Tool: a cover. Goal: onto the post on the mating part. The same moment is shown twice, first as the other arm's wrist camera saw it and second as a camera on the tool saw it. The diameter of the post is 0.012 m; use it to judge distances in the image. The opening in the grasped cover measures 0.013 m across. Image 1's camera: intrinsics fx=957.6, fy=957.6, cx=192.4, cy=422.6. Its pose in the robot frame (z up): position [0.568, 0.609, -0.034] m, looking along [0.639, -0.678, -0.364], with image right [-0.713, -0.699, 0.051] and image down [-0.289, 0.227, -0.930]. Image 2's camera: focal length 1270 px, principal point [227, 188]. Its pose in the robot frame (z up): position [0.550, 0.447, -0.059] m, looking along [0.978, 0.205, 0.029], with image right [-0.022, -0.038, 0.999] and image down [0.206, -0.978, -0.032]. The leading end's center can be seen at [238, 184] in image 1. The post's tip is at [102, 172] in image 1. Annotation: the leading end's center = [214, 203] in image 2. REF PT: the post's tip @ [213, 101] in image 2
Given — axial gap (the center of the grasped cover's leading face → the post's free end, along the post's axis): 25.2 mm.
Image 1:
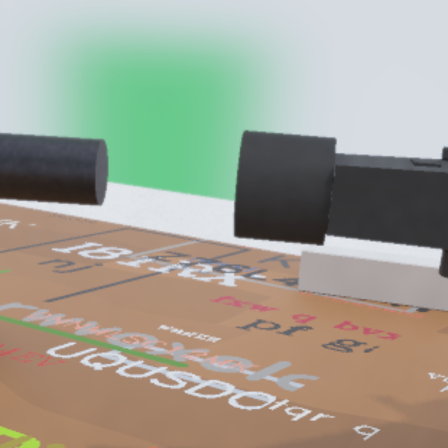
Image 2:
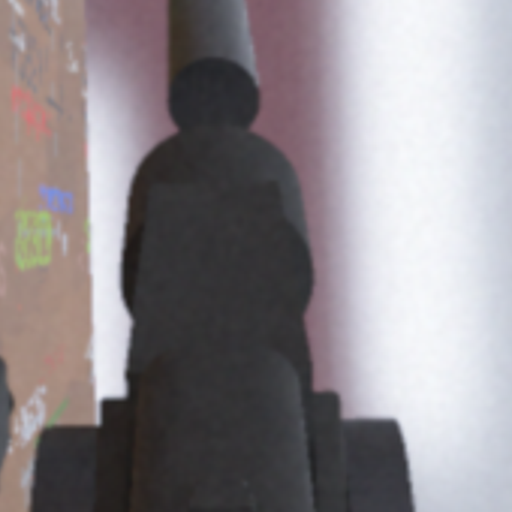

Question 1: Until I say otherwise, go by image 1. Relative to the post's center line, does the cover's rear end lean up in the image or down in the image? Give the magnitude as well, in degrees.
Down, 1°

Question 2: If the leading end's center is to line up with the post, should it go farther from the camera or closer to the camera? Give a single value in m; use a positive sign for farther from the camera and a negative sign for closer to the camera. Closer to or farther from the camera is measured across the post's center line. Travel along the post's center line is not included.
-0.002

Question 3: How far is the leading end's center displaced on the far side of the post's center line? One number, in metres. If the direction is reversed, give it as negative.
0.002
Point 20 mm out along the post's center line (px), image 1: [209, 180]
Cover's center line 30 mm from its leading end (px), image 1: [402, 198]
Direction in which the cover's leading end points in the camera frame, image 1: [-0.99, -0.11, 0.07]
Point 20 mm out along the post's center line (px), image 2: [219, 168]
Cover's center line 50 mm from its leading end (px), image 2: [221, 508]
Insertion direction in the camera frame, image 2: [-0.04, -0.44, 0.90]
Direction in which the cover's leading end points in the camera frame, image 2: [-0.02, -0.45, 0.89]
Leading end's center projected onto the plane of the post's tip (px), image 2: [208, 114]
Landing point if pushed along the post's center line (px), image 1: [103, 175]

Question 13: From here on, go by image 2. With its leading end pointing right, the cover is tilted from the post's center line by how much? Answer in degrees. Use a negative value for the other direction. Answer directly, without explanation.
1

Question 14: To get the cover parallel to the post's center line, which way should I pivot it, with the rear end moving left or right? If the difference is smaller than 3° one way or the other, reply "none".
none
